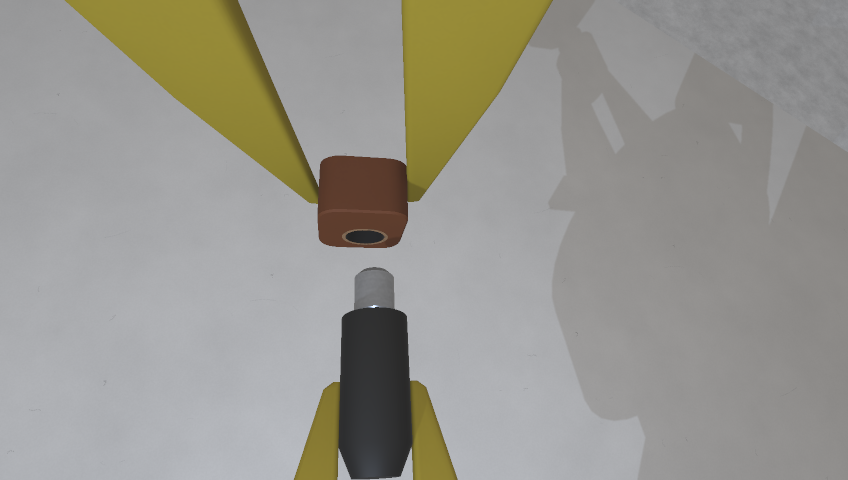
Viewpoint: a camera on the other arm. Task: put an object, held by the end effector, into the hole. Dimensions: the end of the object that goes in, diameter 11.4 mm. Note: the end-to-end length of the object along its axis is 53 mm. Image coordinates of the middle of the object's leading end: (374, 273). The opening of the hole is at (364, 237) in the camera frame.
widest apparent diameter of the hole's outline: 39 px
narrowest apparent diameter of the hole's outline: 13 px
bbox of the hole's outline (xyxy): [345, 230, 384, 243]
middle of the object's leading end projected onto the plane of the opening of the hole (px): (374, 234)
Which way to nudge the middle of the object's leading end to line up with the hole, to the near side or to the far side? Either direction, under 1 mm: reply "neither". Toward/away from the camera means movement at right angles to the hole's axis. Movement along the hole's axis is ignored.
far side
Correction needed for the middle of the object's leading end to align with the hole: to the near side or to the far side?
far side
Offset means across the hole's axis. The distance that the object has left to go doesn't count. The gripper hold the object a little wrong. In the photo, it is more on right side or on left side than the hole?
Right side
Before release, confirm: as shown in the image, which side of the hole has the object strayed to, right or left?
Right
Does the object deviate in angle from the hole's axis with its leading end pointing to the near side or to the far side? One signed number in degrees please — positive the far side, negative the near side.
+9
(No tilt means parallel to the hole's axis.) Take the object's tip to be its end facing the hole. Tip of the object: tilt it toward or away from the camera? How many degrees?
Toward, 9°
